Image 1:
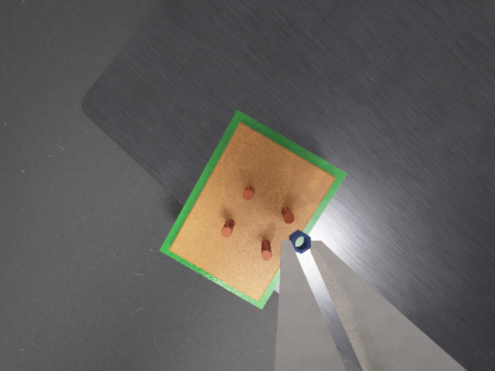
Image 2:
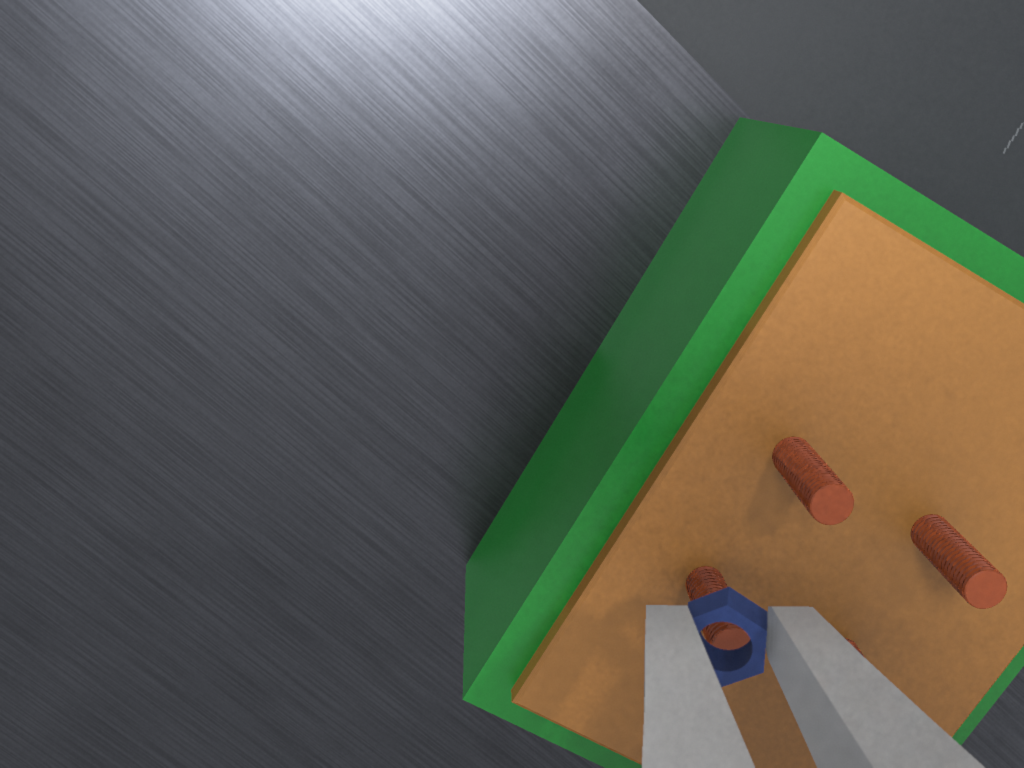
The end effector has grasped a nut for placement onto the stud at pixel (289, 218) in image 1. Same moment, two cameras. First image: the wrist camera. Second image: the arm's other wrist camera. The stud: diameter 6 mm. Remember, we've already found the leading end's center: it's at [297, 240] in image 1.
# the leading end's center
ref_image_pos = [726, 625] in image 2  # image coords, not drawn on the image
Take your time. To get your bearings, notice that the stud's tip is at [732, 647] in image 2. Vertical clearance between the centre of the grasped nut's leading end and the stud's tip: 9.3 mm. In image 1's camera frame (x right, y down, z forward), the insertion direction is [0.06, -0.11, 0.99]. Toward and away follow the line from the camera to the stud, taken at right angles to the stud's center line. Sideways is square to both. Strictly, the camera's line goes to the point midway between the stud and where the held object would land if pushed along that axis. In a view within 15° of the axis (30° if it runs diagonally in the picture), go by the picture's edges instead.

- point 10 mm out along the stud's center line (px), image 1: [291, 223]
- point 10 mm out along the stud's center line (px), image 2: [750, 689]
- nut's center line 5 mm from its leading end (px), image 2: [724, 646]
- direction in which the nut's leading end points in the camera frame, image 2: [0.24, -0.28, 0.93]
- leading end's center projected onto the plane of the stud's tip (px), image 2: [710, 590]
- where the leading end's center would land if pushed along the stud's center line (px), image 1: [295, 234]
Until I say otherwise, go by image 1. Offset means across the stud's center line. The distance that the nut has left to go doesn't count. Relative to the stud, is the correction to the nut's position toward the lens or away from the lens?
Toward the lens
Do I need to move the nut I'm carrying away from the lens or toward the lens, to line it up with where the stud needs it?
I need to move it toward the lens.
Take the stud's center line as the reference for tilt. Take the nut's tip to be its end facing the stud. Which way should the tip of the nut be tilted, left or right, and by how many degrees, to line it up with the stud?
Right, 14 degrees
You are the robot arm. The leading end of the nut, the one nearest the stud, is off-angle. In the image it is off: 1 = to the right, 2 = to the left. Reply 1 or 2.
2
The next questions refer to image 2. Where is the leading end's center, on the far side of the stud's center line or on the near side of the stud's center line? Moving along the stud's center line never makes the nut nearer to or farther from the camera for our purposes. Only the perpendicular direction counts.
near side
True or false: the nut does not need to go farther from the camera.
False
